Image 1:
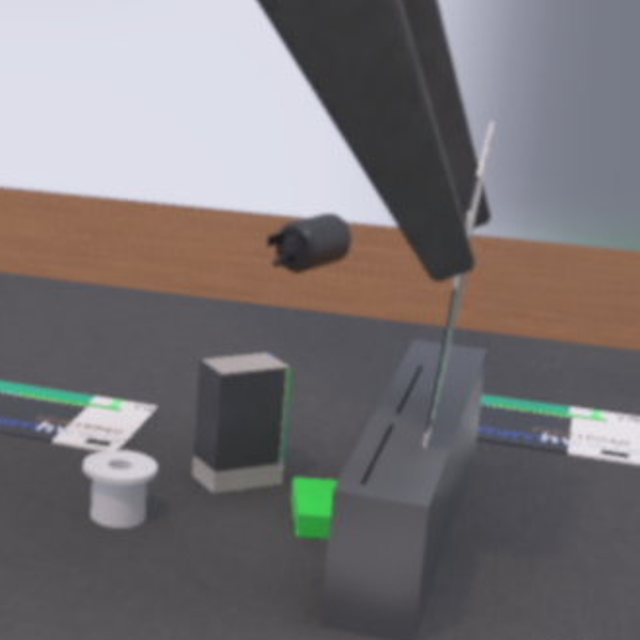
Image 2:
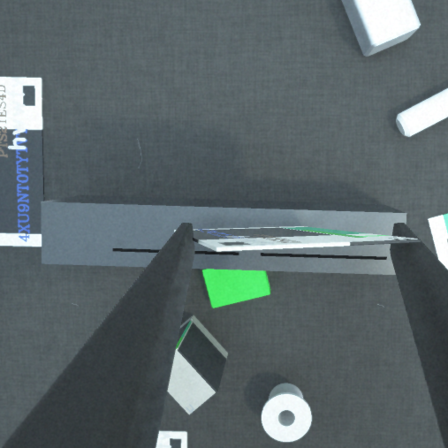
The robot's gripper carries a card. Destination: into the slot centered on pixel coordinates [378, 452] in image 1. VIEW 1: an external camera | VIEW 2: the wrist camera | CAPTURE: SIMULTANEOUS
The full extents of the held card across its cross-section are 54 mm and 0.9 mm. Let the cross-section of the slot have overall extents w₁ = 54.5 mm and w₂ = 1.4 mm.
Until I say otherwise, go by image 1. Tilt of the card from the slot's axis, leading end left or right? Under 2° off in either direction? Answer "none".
Left
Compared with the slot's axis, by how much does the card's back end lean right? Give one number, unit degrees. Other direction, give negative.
+3.2
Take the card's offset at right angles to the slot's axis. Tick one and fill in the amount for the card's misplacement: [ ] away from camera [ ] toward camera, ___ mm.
Away from camera, 33.8 mm
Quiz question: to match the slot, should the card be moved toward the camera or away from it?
Toward it
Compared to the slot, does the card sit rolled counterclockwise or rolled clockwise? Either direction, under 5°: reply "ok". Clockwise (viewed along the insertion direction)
ok
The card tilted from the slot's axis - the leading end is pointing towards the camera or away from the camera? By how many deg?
Away, 18.8°
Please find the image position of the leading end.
(436, 396)
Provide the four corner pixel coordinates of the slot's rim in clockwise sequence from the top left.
(390, 424), (394, 424), (365, 484), (360, 483)
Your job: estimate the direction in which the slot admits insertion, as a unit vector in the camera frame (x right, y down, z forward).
[-0.02, 0.96, 0.29]
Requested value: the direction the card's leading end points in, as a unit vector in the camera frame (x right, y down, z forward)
[0.02, 0.81, 0.58]
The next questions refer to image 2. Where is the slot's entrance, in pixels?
(323, 256)
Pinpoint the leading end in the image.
(240, 229)
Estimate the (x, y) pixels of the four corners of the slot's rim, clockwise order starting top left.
(262, 252), (384, 256), (384, 259), (262, 256)
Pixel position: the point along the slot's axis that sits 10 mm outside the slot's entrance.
(325, 261)
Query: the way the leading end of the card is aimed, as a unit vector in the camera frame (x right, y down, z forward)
[-0.31, -0.01, 0.95]
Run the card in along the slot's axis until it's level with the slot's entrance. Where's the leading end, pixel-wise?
(242, 226)
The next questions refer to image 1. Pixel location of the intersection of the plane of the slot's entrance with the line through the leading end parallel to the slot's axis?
(434, 421)
